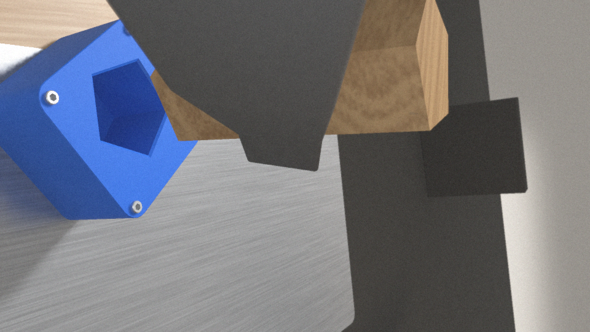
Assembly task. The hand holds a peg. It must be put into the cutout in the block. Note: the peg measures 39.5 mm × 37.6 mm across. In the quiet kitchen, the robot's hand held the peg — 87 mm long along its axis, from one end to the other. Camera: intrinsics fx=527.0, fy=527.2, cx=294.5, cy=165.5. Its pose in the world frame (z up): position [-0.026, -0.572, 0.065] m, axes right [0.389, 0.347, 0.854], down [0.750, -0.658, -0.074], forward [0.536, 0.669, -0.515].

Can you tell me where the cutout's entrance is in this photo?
(132,108)
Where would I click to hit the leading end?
(191,87)
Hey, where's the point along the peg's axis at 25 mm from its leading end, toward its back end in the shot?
(250,81)
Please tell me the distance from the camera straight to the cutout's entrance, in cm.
23.1 cm
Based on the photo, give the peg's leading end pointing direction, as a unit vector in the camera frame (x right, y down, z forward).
[-0.88, 0.01, 0.47]
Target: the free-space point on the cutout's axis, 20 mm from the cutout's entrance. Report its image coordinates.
(167,101)
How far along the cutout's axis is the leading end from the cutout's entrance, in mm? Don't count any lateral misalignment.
42.0 mm
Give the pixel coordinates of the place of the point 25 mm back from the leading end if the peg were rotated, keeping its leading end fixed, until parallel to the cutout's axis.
(247,76)
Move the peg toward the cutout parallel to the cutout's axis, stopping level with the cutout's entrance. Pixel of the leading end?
(112,103)
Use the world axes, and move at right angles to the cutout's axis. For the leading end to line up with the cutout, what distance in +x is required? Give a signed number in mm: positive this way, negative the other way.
7.4
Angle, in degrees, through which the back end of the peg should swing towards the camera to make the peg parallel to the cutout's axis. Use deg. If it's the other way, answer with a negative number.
2
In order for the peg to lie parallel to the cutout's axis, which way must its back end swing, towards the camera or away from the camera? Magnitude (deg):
2° towards
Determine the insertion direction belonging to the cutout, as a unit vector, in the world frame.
[0.00, 0.00, -1.00]
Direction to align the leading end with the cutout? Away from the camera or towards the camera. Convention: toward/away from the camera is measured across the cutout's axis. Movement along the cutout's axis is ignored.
away
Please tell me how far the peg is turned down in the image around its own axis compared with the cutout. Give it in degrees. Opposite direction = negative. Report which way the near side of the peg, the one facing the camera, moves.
29
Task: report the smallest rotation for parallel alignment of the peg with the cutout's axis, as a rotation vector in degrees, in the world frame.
[0, -5, 0]
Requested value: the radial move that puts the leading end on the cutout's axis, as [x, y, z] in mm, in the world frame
[7.4, 7.0, 0.0]
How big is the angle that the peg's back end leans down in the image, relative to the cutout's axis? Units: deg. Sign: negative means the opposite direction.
4
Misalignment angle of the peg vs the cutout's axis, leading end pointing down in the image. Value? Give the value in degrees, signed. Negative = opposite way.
-4
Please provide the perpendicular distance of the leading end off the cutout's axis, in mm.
10.2
